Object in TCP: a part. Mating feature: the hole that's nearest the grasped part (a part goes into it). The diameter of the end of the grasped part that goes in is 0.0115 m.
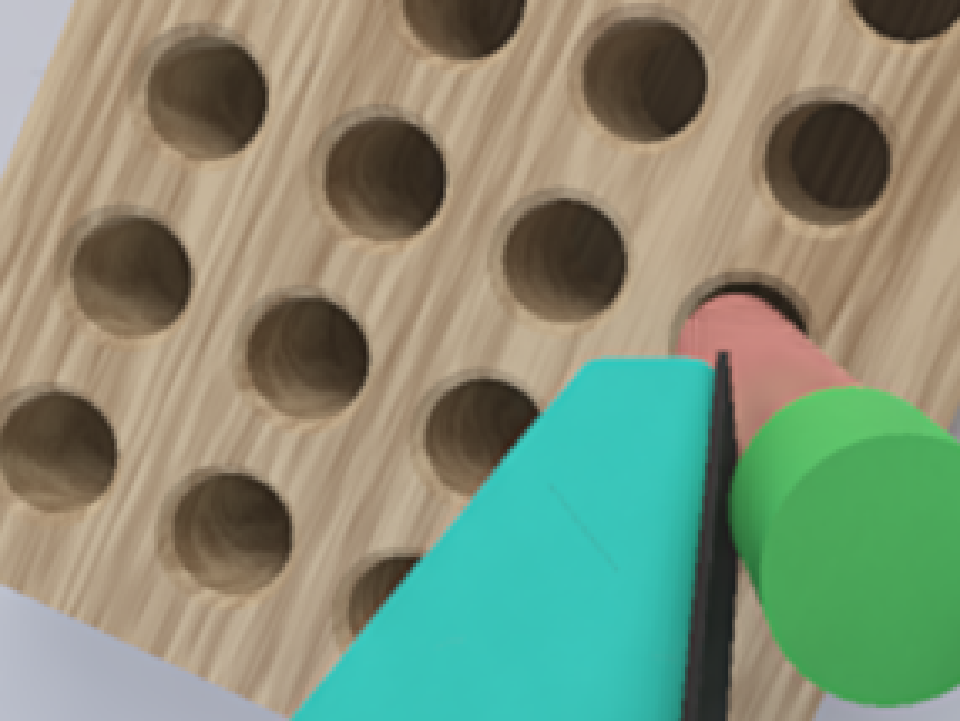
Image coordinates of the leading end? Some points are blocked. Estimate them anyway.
[734, 352]
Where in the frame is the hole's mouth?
[744, 345]
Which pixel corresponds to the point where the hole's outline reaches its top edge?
[743, 282]
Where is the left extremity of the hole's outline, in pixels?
[680, 345]
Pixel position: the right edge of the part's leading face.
[786, 350]
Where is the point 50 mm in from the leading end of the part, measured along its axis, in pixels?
[825, 474]
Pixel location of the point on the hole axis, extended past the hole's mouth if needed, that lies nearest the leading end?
[738, 352]
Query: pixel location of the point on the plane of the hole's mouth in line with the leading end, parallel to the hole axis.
[739, 345]
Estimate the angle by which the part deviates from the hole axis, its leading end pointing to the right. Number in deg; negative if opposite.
-14
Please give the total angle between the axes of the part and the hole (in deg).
14°
